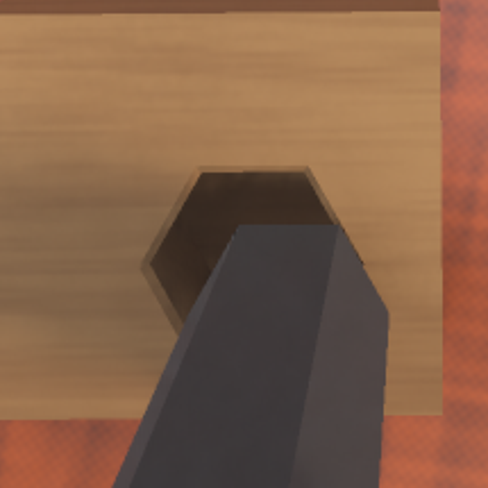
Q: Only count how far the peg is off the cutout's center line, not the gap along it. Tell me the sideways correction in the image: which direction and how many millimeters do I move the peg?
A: Left, 6 mm

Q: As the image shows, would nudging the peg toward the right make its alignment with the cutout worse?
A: Yes

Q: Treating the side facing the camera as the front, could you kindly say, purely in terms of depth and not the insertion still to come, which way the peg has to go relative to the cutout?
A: Toward the front
